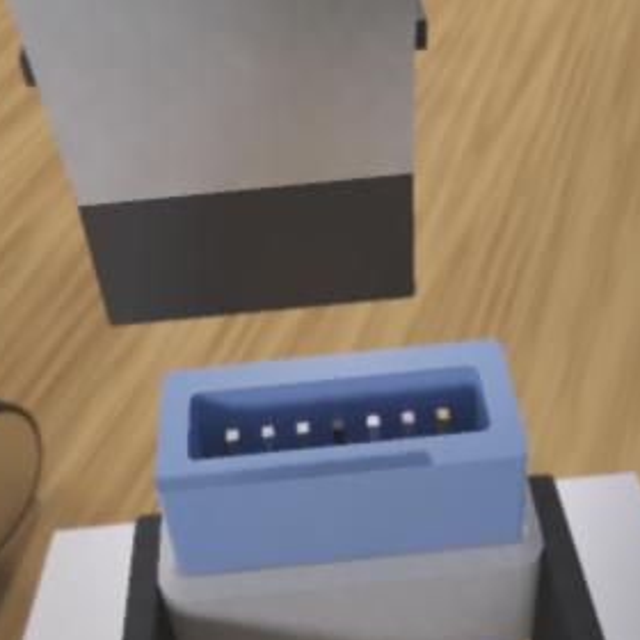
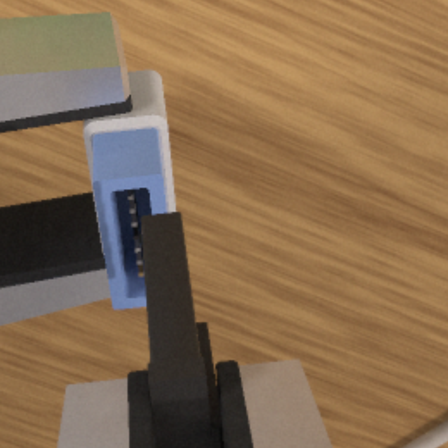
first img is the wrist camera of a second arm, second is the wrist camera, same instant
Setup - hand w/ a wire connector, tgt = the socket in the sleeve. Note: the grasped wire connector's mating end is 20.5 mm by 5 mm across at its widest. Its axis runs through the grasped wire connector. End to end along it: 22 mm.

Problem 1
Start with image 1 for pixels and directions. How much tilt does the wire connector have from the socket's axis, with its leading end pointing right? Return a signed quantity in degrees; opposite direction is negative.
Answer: 0
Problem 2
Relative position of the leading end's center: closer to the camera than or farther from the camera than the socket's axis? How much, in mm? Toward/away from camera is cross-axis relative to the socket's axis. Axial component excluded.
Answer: Farther, 4.2 mm
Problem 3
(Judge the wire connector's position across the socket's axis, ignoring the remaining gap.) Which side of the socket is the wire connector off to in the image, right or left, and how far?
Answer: Left, 4.0 mm
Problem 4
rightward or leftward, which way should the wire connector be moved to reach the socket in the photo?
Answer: rightward
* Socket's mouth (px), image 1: [336, 411]
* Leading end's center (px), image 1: [262, 286]
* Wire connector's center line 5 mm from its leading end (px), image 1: [254, 234]
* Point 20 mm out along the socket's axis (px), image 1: [316, 201]
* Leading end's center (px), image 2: [167, 271]
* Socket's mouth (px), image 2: [136, 245]
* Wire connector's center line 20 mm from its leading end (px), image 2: [182, 425]
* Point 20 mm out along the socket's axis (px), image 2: [143, 376]
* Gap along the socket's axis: 8.9 mm
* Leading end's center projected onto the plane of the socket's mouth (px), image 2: [162, 220]
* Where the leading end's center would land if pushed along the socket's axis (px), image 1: [274, 369]
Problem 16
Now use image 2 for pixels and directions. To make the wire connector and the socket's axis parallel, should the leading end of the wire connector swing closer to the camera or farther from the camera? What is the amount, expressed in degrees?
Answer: 0°
